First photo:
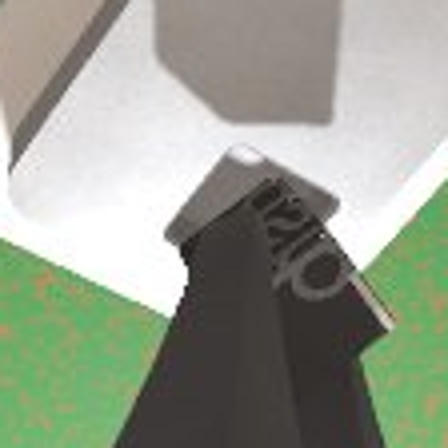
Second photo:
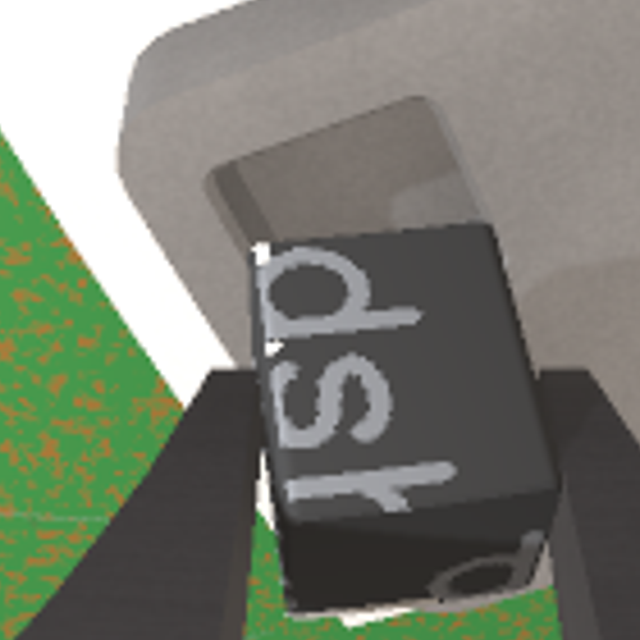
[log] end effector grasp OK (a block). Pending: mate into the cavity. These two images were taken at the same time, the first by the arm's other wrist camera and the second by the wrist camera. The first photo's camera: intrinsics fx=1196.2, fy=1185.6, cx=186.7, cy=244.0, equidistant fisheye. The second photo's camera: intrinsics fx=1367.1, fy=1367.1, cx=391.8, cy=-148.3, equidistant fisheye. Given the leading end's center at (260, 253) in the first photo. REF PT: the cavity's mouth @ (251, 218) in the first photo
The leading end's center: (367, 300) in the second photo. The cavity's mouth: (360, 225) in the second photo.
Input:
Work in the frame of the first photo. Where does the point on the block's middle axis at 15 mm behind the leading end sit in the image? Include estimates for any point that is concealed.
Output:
(291, 298)
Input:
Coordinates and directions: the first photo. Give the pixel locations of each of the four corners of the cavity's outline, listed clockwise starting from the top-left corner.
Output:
(237, 145), (338, 201), (264, 285), (164, 235)
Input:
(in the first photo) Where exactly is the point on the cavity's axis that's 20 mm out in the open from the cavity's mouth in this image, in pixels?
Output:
(268, 303)
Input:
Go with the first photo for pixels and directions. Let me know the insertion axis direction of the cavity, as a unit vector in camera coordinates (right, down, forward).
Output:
[-0.07, -0.59, 0.80]
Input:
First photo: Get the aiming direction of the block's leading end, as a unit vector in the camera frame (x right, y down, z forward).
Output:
[-0.22, -0.39, 0.90]
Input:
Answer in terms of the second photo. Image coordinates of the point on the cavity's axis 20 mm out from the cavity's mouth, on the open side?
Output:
(375, 397)
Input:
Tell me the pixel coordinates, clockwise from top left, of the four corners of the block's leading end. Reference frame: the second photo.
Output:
(246, 241), (495, 216), (472, 349), (253, 372)
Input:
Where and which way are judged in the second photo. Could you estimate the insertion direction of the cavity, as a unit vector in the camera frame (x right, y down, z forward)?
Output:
[-0.07, -0.38, 0.92]
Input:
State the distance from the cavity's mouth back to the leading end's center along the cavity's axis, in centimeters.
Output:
0.91
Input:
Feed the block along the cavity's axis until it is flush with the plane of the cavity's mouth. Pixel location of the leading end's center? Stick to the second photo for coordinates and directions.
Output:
(361, 228)
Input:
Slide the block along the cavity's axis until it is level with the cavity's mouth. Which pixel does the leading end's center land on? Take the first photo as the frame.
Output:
(252, 217)
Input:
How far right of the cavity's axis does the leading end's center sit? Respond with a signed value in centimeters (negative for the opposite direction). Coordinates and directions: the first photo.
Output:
0.02
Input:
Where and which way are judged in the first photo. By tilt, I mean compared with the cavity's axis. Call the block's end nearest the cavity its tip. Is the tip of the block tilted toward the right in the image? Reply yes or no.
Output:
no
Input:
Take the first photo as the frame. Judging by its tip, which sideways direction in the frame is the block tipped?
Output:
Left
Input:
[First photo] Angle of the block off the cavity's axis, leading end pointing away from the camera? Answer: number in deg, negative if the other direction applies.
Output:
11
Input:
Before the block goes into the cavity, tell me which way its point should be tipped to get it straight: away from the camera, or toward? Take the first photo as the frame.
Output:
Toward
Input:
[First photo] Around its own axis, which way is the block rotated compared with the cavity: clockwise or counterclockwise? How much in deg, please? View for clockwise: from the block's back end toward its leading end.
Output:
22 deg clockwise
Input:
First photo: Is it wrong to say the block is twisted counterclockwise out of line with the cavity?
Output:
Yes
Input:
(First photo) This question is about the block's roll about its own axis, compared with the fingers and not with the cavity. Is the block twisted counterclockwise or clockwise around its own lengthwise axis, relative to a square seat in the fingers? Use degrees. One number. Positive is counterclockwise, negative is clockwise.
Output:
-2
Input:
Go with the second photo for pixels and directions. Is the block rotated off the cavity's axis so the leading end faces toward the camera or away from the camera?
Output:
toward
